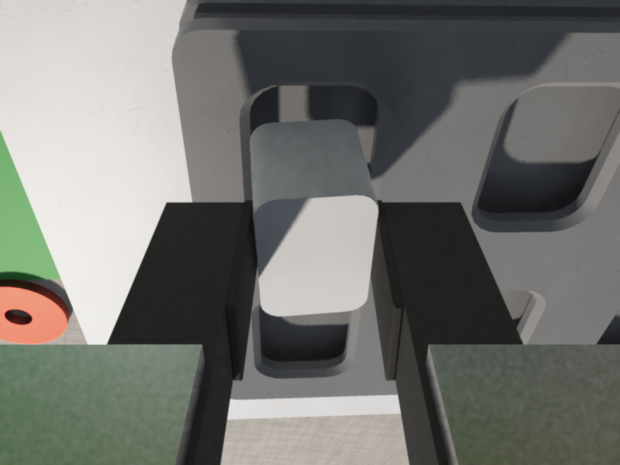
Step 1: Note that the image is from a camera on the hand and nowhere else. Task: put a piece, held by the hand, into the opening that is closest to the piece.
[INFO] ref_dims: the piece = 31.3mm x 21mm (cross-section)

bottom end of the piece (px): (304, 184)
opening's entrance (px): (313, 167)
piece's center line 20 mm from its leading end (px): (314, 255)
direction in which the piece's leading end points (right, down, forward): [-0.10, -0.71, 0.70]
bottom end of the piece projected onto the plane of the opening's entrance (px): (303, 168)
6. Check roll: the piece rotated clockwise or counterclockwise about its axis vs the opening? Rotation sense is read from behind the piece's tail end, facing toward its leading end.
counterclockwise
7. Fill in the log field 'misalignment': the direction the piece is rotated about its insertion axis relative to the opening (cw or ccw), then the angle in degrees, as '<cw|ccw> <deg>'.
ccw 2
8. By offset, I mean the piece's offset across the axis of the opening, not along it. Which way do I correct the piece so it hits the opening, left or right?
right
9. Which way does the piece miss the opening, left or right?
left
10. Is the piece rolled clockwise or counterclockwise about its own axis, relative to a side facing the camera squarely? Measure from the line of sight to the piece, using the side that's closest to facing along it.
clockwise
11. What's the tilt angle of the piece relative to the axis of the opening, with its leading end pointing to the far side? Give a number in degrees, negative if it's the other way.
-1
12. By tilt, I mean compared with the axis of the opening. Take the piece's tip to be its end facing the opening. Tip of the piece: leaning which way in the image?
Left
